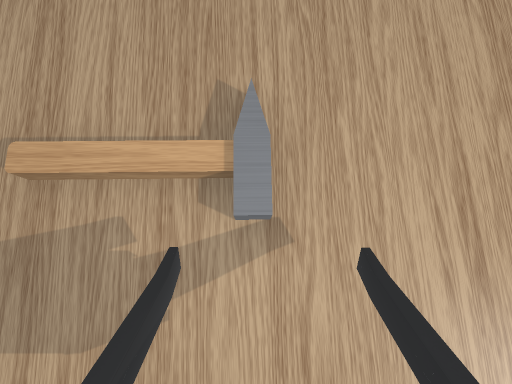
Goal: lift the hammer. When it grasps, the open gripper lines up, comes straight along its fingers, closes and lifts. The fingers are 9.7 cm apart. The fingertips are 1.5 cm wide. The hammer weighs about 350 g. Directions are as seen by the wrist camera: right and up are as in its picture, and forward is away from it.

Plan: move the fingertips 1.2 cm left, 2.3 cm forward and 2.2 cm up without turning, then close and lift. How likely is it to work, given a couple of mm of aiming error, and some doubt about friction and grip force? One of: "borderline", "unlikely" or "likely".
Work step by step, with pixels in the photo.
Open fingertips: (169, 214) and (326, 214)
Their height above the table: 2.0 cm
Way in: clear.
The fingers overlap it by 0.4 cm from their tips.
Width at the pads: 2.3 cm
Once gripped, the pads press on it head-on.
Weight: about 350 g
Center of mass: (240, 162)
The pads can hold that.
Answer: likely
